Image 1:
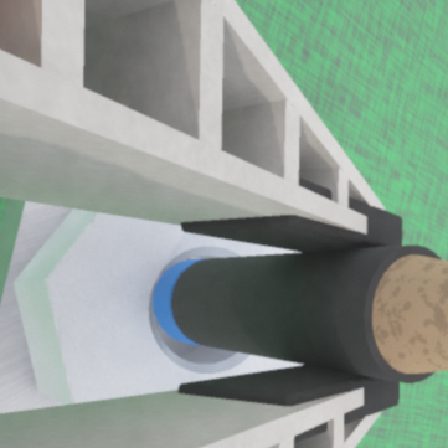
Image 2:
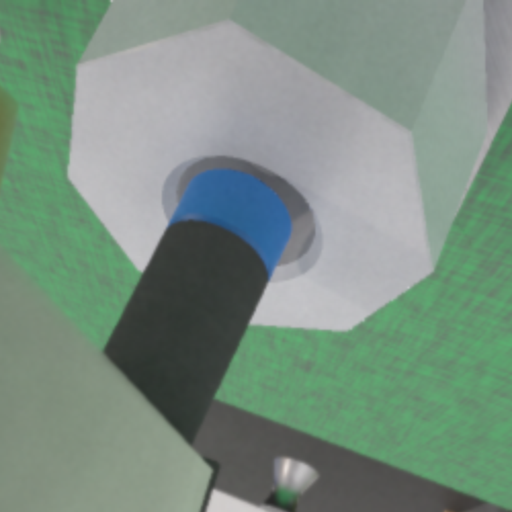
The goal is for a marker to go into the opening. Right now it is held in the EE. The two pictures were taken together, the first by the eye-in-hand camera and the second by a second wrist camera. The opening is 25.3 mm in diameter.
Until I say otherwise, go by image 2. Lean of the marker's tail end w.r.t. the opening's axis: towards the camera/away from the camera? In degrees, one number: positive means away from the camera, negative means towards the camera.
0
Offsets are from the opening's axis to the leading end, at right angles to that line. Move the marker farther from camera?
Yes
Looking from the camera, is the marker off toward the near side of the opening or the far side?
Near side
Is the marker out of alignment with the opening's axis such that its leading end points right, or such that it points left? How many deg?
right, 1 deg
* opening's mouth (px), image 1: [213, 310]
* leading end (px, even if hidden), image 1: [193, 301]
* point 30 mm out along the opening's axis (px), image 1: [288, 312]
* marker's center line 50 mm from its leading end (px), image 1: [337, 309]
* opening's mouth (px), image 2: [239, 226]
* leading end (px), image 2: [239, 210]
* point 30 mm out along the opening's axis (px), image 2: [169, 377]
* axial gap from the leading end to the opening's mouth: 1.6 mm
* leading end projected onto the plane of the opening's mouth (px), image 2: [243, 202]
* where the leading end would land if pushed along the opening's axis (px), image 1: [189, 301]
